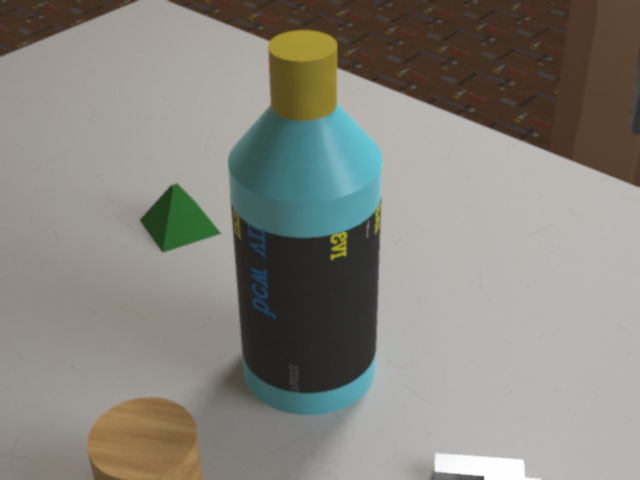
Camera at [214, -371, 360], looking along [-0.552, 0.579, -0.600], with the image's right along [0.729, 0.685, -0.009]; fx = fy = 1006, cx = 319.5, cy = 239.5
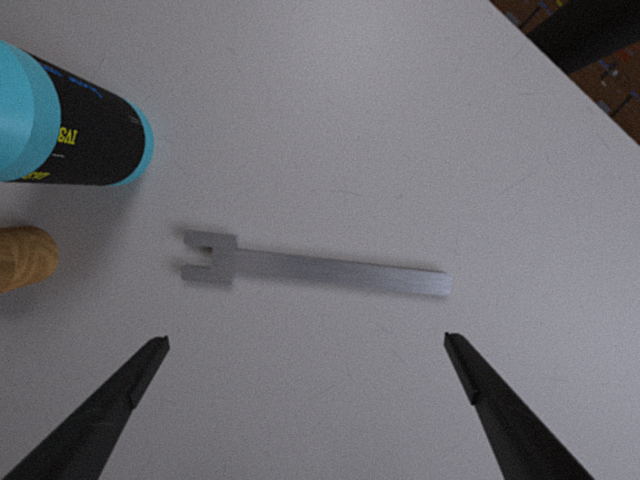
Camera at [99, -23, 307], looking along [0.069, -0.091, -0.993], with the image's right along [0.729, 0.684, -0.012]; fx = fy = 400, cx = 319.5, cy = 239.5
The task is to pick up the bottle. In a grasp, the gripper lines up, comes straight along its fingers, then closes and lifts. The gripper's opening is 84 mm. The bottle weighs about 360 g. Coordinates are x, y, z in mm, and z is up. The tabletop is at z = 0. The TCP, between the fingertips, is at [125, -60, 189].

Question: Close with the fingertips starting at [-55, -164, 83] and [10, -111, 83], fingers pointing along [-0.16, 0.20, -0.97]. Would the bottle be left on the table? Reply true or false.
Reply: true
